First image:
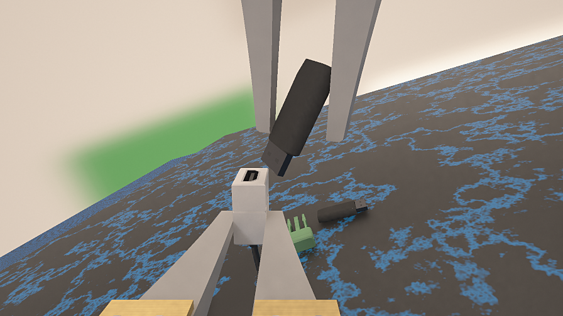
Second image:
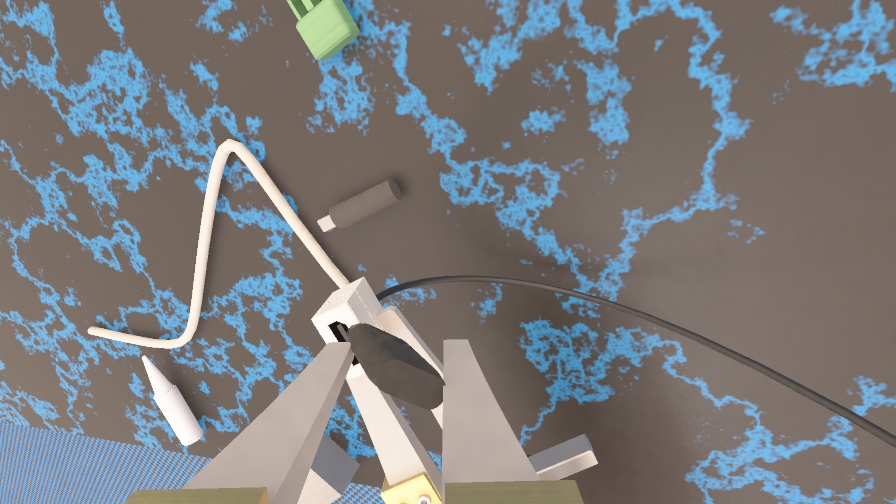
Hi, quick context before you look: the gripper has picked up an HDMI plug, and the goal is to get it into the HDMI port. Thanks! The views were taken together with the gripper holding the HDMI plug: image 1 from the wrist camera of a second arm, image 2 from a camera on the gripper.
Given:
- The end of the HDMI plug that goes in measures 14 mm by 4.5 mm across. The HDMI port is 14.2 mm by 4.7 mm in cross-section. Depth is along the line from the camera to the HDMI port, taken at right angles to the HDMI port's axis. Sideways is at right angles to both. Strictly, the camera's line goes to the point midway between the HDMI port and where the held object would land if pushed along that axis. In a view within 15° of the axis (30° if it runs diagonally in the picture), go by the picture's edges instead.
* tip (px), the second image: (372, 337)
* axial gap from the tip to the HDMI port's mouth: 3.0 mm
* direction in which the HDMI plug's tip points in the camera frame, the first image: [-0.41, 0.88, 0.22]
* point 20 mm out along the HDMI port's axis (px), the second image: (328, 378)
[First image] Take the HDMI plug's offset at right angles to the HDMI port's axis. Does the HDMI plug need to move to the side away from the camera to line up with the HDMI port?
Yes
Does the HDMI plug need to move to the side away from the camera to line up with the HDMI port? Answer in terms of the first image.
Yes
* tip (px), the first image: (273, 168)
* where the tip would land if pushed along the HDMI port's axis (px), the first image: (273, 175)
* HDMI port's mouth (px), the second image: (348, 342)
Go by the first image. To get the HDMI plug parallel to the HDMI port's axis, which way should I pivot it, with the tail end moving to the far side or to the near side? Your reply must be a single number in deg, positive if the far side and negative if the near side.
2
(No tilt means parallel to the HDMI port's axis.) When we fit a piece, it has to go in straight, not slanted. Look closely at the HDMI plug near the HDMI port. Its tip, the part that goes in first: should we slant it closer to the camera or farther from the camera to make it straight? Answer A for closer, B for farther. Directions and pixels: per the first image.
A
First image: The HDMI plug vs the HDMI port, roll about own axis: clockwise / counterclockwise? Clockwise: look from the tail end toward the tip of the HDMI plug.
counterclockwise
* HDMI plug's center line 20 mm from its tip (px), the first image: (295, 120)
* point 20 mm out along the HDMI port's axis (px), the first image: (250, 123)
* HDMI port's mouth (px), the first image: (251, 175)
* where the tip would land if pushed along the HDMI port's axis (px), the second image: (374, 332)
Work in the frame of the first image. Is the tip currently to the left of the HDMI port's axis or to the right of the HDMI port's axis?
right
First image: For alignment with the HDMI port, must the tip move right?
no
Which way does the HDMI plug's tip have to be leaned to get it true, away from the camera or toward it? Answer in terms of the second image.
Toward
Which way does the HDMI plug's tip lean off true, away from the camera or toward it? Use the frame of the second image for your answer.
Away
